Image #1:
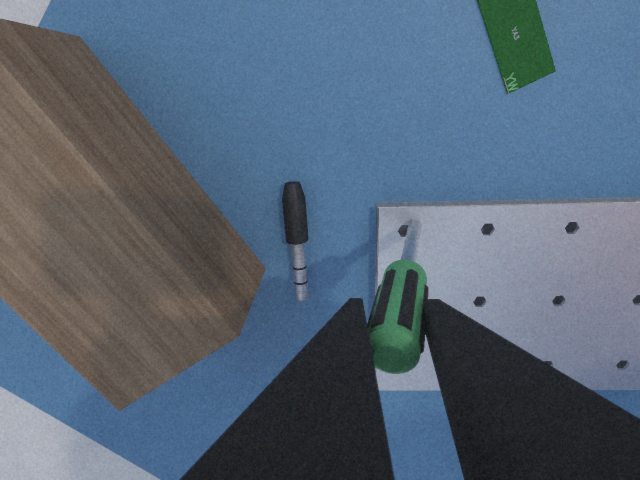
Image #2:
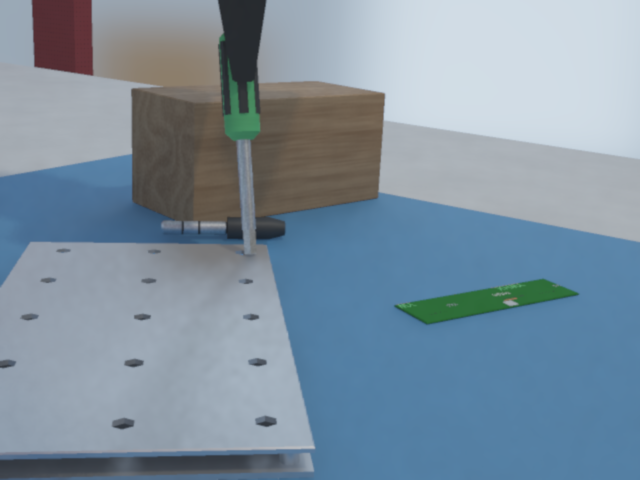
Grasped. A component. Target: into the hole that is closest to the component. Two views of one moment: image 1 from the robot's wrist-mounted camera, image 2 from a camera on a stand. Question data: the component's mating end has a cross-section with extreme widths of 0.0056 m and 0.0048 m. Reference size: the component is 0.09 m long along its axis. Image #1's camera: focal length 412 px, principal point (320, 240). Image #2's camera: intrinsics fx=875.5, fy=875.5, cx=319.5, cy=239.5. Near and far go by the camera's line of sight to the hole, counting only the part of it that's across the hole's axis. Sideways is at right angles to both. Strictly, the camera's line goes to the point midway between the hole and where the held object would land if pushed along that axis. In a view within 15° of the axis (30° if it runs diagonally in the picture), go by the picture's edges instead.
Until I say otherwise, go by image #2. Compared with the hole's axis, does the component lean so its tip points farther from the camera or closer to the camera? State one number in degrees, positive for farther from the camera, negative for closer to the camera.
-14

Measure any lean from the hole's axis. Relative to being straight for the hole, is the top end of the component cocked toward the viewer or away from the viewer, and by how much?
Away from the viewer, 14°

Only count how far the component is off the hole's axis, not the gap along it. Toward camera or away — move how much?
4 mm away from the camera.

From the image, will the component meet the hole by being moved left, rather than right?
Yes

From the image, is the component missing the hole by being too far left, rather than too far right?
No

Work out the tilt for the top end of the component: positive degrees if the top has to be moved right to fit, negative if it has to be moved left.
+5°
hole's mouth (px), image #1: (404, 231)
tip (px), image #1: (415, 224)
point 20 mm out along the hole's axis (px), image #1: (412, 246)
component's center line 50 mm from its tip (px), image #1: (404, 279)
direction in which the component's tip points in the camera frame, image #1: [0.27, -0.40, 0.87]
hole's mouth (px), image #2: (241, 252)
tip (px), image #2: (250, 254)
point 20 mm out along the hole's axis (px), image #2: (243, 205)
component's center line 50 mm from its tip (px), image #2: (242, 130)
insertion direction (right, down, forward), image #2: [-0.05, 0.96, 0.28]
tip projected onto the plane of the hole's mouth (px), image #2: (250, 255)
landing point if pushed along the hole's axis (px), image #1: (414, 223)

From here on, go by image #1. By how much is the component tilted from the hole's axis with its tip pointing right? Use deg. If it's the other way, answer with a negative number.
+14

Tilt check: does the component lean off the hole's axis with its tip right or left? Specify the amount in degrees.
right, 14°
